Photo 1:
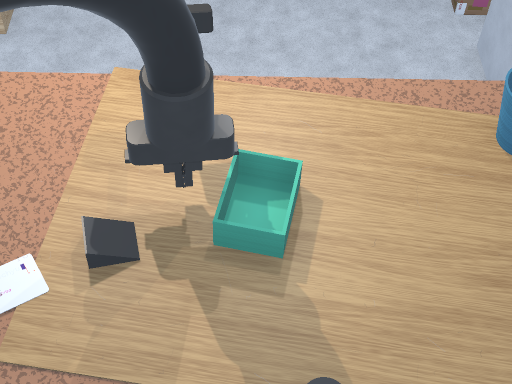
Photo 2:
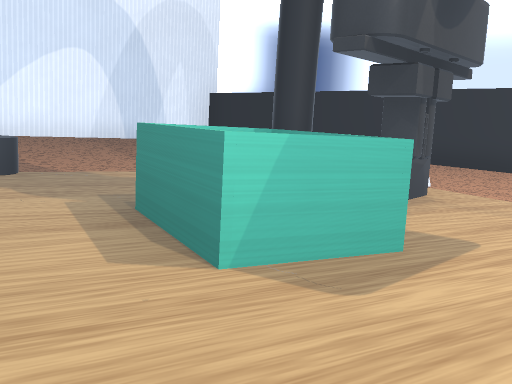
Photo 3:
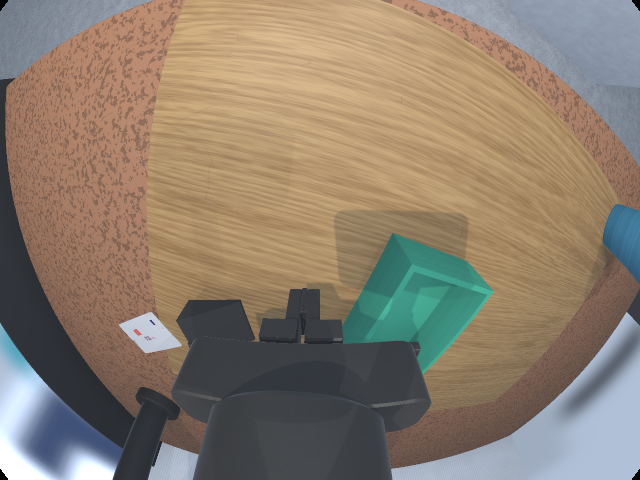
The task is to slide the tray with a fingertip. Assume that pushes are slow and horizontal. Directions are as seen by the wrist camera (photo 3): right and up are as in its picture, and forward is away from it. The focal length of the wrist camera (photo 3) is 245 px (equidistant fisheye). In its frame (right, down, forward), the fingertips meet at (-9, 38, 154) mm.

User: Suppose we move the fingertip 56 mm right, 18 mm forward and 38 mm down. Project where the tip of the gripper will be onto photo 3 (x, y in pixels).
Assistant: (381, 339)

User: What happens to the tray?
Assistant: It slides, and turns counterclockwise by about 25° (seen from above).
